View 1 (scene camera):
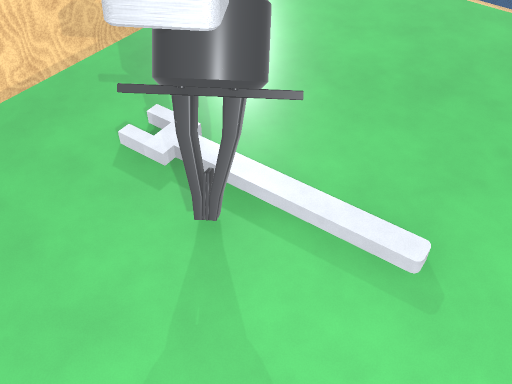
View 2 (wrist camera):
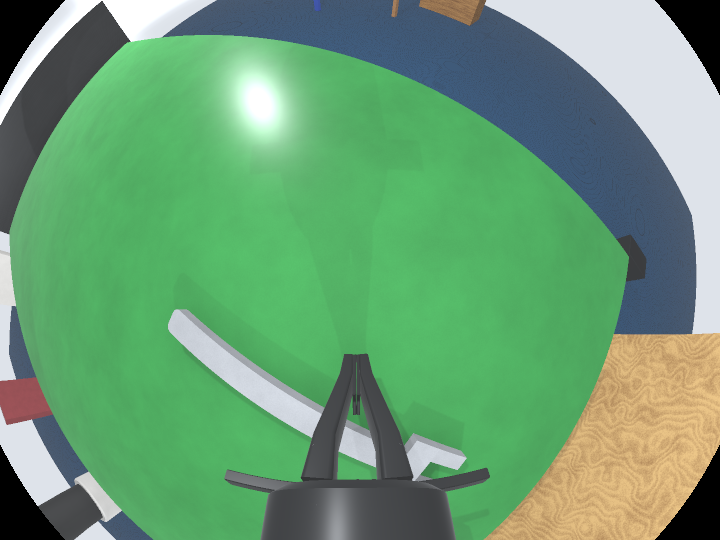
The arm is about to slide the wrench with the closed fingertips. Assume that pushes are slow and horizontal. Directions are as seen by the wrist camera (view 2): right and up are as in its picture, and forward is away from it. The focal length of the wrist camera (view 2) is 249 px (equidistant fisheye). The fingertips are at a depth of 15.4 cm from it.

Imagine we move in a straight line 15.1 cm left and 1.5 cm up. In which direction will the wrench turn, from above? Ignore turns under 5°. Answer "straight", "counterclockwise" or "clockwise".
counterclockwise

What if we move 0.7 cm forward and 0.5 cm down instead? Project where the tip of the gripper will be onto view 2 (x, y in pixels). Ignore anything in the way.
(356, 368)
